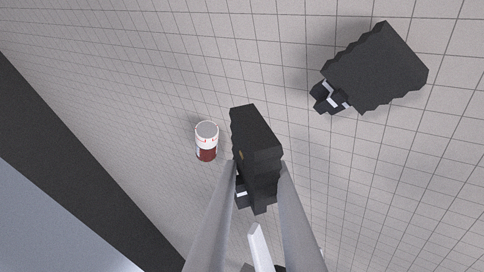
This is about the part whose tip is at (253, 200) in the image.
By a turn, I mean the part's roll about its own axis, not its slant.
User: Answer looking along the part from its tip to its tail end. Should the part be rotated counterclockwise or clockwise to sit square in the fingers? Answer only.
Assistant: counterclockwise
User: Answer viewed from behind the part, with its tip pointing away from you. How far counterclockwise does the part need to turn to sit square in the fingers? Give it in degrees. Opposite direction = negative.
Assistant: -21.1
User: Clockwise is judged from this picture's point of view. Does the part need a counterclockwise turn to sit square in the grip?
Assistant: no
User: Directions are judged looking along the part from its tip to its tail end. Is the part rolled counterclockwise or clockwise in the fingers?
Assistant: clockwise
